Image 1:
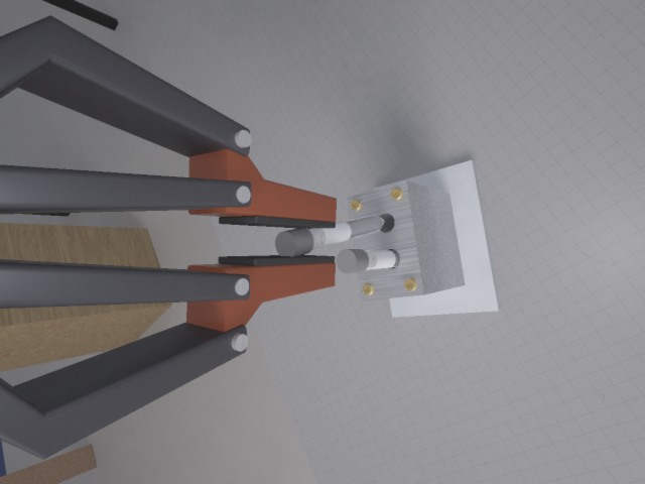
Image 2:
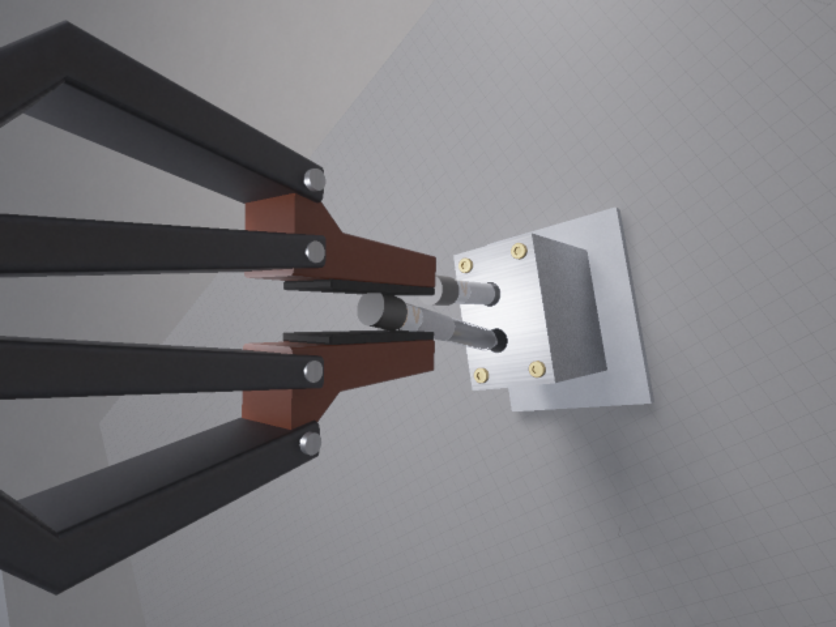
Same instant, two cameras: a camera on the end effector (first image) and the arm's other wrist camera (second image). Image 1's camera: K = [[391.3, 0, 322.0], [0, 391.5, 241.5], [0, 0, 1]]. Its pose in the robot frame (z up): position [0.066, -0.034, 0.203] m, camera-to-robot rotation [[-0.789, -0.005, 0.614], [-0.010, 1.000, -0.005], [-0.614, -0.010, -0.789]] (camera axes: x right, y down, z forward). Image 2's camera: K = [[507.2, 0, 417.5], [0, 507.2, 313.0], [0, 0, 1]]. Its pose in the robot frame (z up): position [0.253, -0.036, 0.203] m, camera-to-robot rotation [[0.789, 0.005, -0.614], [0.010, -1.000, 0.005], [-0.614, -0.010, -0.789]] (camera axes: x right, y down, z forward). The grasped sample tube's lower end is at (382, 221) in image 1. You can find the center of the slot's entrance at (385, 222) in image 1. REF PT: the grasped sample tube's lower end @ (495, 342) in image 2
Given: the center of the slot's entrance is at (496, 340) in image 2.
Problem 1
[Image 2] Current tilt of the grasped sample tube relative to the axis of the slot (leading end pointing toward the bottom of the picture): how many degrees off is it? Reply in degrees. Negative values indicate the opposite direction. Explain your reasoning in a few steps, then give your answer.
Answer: Leading end at (495, 342)
50 mm back along its center line: (414, 319)
If it were straight, that would be at (412, 348)
The difference has a component of 28.5 px toward the top of the picture
At about 3.37 px/mm, that's 28.5 / 3.37 = 8.5 mm
Its tail end leans asin(8.5 / 50) = 10° that way, so its leading end points toward the bottom of the picture
=> 10
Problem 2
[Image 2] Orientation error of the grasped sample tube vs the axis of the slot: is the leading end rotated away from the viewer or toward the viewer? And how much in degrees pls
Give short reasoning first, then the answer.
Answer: Leading end at (495, 342)
50 mm back along its center line: (414, 319)
If it were straight, that would be at (412, 348)
The difference has a component of 2.4 px toward the viewer
At about 2.64 px/mm, that's 2.4 / 2.64 = 0.9 mm
Its tail end leans asin(0.9 / 50) = 1° that way, so its leading end points away from the viewer
=> Away, 1 deg
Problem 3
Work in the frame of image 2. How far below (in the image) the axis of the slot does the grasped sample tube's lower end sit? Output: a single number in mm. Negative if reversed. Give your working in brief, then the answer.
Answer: Leading end at (495, 342), slot at (496, 340)
Gap along the axis ≈ 2.1 mm
Pushed straight in, it lands at (498, 342)
Its miss has a component of 1.8 px toward the bottom of the picture
Scale that way ≈ 2.65 px/mm
Offset = 1.8 / 2.65 = 0.7 mm
=> 0.7
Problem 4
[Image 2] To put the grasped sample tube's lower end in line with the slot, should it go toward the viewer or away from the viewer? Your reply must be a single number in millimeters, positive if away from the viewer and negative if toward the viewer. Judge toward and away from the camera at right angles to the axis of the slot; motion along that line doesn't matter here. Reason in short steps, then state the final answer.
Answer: Image 2: leading end at (495, 342), slot at (496, 340)
Image 1: leading end at (382, 221), slot at (385, 222)
Let g be the gap along the axis, d the offset away from image 2's camera, and s the offset downward in image 2
s ≈ 0.7 mm
In image 2 it looks 0.6 mm out along the axis: 0.49 g + 0.87 d = 0.6
In image 1 it looks 1.6 mm out along the axis: 0.48 g - 0.86 d + 0.18 s = 1.6
Solving: g = 2.1 mm, d = -0.5 mm
=> 0.5
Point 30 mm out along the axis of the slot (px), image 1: (351, 219)
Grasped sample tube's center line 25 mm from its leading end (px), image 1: (354, 228)
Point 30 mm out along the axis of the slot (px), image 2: (452, 343)
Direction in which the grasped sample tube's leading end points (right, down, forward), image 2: [0.60, 0.18, 0.78]
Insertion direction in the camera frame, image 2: [0.61, 0.01, 0.79]
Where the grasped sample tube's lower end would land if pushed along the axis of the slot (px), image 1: (384, 221)
